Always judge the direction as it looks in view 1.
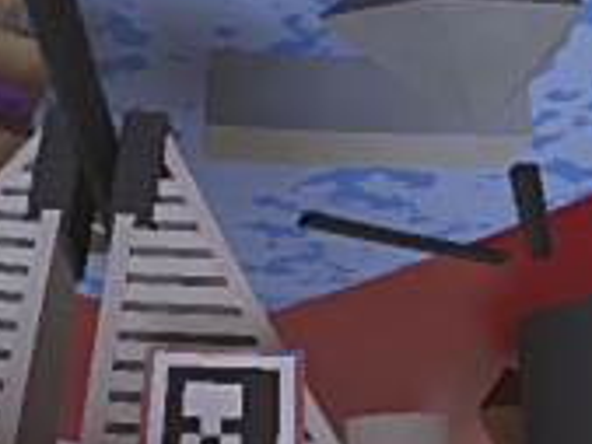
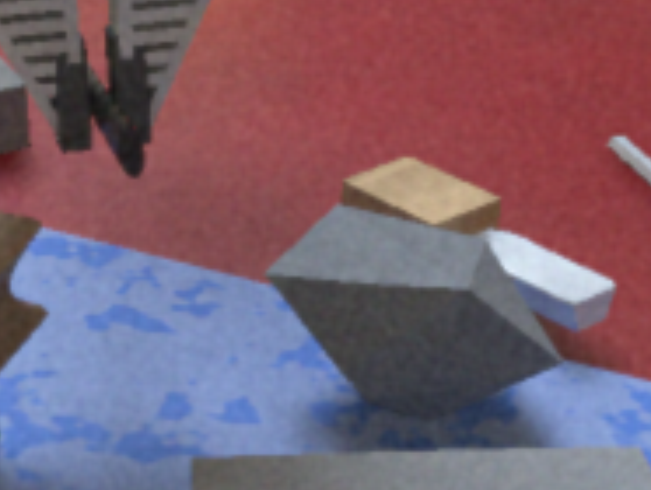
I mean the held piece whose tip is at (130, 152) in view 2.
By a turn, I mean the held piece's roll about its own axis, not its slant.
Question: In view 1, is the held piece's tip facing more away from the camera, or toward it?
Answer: away
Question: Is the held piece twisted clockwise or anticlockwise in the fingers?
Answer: clockwise
